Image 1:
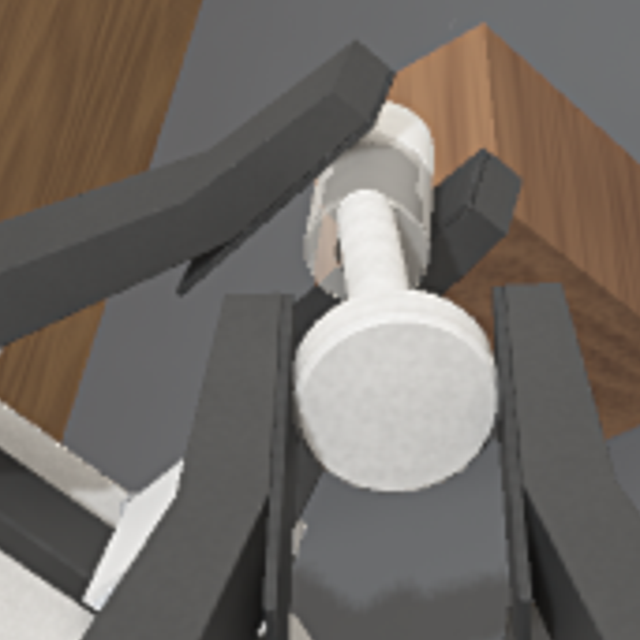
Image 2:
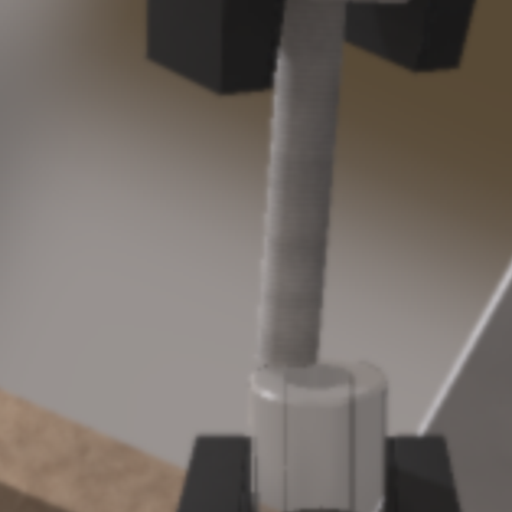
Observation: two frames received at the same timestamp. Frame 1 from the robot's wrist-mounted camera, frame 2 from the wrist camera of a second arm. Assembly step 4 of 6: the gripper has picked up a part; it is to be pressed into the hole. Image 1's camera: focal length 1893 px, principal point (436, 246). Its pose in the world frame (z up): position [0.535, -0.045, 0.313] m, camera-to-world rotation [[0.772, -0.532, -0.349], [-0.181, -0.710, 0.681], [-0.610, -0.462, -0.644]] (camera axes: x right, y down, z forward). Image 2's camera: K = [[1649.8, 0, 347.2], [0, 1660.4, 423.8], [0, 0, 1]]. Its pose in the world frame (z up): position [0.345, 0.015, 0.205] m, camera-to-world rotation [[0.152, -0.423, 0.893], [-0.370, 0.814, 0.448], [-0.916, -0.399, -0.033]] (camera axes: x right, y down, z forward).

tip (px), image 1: (365, 216)
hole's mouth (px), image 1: (366, 252)
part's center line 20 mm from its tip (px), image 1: (382, 317)
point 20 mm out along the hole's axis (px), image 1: (354, 360)
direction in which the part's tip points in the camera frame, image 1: [-0.11, -0.43, 0.90]
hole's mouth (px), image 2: (318, 376)
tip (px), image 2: (287, 359)
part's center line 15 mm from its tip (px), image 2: (300, 181)
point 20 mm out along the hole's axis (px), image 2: (316, 136)
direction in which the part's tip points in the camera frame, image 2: [-0.08, 0.96, 0.28]
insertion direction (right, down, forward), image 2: [0.00, 0.93, 0.37]
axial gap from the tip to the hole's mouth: 0 mm
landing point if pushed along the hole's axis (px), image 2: (287, 364)
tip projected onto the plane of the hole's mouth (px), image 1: (365, 213)
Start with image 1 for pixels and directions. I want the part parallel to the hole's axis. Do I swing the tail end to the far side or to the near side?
far side
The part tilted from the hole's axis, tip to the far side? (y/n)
yes
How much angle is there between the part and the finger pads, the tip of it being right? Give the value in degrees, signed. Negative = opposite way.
-5
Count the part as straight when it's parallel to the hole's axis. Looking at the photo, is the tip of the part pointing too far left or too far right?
It's pointing too far left.
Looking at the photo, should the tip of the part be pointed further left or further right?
It should be pointed further right.
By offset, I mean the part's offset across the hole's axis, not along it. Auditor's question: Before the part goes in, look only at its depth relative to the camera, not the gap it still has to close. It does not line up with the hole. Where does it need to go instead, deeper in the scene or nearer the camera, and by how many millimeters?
Deeper in the scene, 4 mm
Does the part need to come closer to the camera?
No.
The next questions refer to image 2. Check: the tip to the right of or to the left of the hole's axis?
left
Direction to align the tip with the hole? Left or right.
right
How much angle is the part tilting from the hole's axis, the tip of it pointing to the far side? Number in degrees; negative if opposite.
-5
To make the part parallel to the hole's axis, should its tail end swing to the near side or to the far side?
near side
